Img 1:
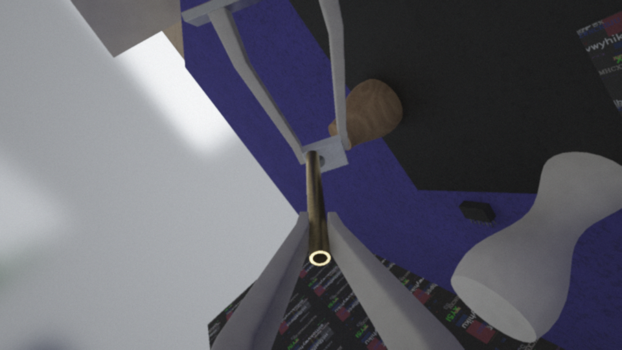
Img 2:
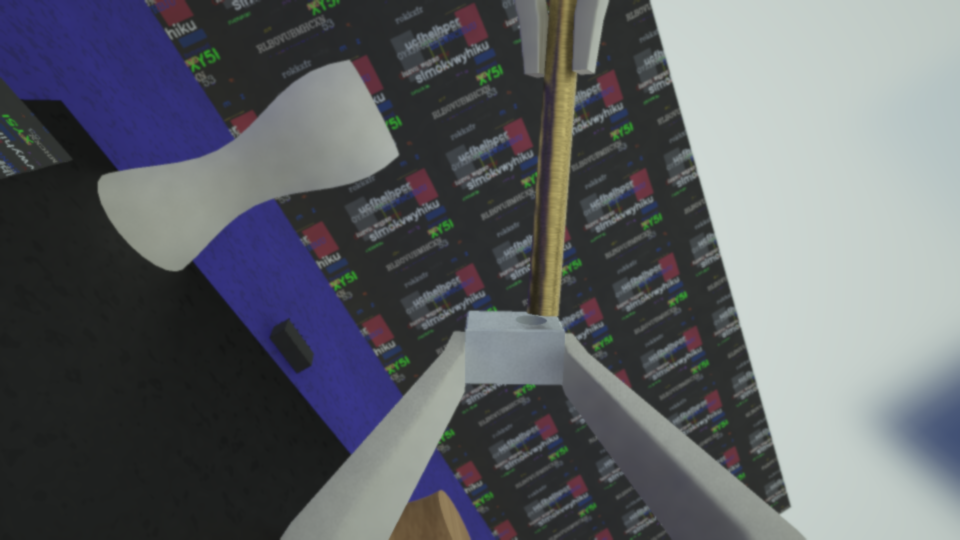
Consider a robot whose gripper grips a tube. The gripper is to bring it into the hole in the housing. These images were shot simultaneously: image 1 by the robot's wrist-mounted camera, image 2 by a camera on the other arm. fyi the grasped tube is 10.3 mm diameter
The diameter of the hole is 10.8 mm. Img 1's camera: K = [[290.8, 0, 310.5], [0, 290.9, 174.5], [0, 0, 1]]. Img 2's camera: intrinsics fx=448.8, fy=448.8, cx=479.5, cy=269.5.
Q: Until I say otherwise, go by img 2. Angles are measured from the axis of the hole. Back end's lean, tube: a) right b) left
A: a
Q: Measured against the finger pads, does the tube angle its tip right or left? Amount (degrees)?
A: right, 0.6°
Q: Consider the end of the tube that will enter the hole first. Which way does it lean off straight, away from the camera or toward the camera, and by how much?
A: Toward the camera, 9.8°
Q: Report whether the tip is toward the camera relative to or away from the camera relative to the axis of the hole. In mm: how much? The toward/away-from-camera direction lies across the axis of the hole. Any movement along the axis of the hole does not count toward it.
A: toward, 6.9 mm
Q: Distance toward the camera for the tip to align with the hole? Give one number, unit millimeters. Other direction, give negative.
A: -6.9
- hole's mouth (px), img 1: (318, 161)
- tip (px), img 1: (312, 156)
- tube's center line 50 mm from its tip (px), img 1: (315, 194)
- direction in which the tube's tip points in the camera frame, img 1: [-0.03, -0.53, 0.85]
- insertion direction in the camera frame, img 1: [-0.03, -0.38, 0.93]
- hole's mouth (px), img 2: (531, 319)
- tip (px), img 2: (542, 314)
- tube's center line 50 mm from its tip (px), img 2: (553, 159)
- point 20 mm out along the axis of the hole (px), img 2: (533, 262)
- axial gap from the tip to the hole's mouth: 4.3 mm
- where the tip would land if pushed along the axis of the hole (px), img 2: (541, 326)
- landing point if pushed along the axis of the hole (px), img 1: (312, 154)
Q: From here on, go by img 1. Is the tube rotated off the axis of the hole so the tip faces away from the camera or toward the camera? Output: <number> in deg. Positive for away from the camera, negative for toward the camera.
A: -9.9
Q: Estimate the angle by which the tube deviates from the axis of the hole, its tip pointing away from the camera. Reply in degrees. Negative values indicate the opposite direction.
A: -9.9
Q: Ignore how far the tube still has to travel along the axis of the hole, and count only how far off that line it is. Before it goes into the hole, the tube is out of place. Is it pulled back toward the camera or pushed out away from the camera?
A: Pulled back
